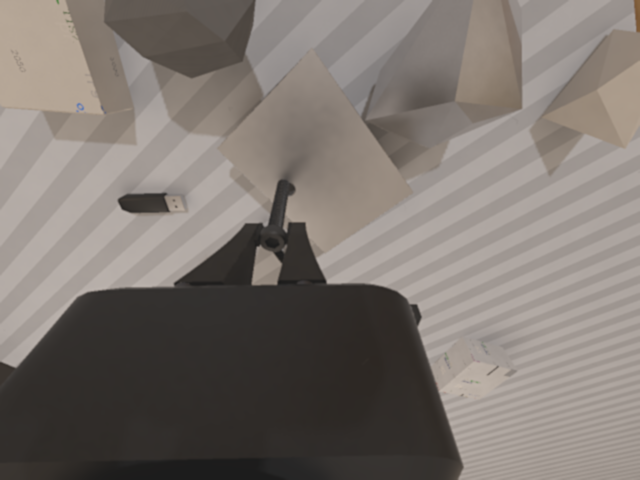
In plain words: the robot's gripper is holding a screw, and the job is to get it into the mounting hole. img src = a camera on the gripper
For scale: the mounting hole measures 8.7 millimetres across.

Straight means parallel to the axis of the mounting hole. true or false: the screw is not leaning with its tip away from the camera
true

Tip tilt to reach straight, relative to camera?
7° away from the camera.

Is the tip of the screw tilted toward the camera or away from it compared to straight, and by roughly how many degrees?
Toward the camera, 7°

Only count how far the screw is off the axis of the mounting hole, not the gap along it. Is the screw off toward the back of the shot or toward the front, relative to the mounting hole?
Toward the front

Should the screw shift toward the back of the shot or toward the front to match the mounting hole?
Toward the back

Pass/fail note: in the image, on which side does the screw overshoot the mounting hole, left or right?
Left

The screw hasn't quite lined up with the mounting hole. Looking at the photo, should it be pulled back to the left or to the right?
It should be pulled back to the right.

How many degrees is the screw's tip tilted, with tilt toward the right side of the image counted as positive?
-2°
